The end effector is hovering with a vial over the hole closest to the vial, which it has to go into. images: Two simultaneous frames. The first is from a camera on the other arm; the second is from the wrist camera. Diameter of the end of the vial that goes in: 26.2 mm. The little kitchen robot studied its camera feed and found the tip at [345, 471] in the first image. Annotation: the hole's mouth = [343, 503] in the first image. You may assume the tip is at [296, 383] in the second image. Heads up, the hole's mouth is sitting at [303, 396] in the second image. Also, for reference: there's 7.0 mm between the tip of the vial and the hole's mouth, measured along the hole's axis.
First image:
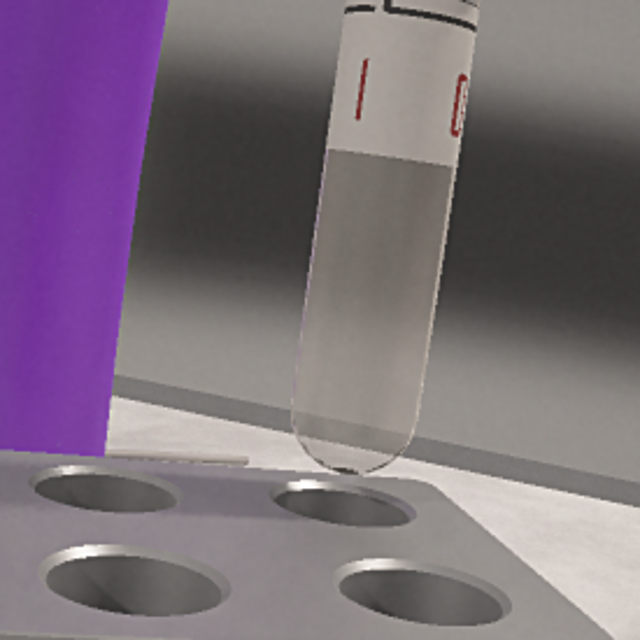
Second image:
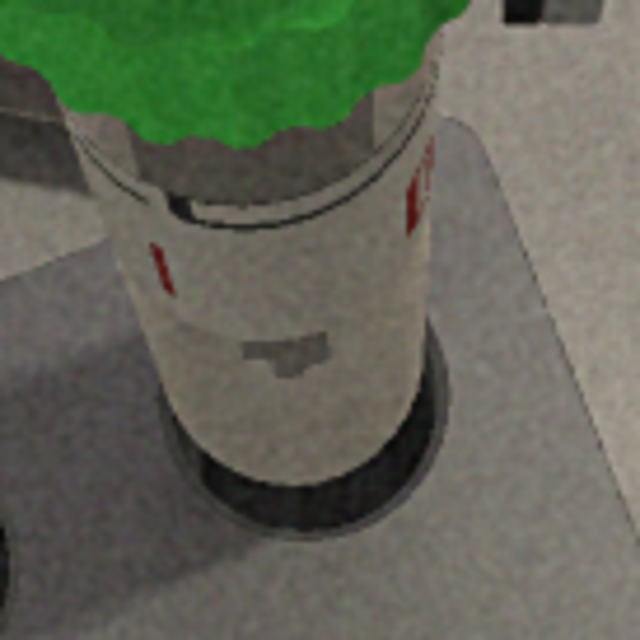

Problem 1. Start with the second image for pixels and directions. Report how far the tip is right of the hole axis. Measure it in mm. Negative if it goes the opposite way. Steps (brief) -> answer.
Tip at [296, 383], hole at [303, 396]
Gap along the axis ≈ 7.0 mm
Pushed straight in, it lands at [298, 399]
Its miss has a component of 5.4 px left
Scale that way ≈ 9.33 px/mm
Offset = 5.4 / 9.33 = 0.6 mm
So: -0.6
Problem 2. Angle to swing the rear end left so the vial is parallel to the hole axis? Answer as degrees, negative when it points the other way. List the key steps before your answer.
Tip at [296, 383]
50 mm back along its center line: [273, 232]
If it were straight, that would be at [273, 232]
The difference has a component of 0.0 px left
At about 11.96 px/mm, that's 0.0 / 11.96 = 0.0 mm
Its rear end leans asin(0.0 / 50) = 0° that way
So: 0
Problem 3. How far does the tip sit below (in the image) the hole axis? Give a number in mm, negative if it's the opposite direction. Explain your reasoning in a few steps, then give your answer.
Tip at [296, 383], hole at [303, 396]
Gap along the axis ≈ 7.0 mm
Pushed straight in, it lands at [298, 399]
Its miss has a component of 3.6 px down in the image
Scale that way ≈ 9.32 px/mm
Offset = 3.6 / 9.32 = 0.4 mm
So: 0.4
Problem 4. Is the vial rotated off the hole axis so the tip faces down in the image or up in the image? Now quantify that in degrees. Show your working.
Tip at [296, 383]
50 mm back along its center line: [273, 232]
If it were straight, that would be at [273, 232]
The difference has a component of 0.0 px down in the image
At about 11.95 px/mm, that's 0.0 / 11.95 = 0.0 mm
Its rear end leans asin(0.0 / 50) = 0° that way
So: 0 degrees
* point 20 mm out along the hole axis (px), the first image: [357, 410]
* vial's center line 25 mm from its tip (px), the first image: [362, 352]
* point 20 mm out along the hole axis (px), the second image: [296, 346]
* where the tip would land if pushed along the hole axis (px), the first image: [340, 503]
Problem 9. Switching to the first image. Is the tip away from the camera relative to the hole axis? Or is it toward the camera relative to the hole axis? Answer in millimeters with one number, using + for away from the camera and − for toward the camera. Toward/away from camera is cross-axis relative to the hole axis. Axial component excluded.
-0.4
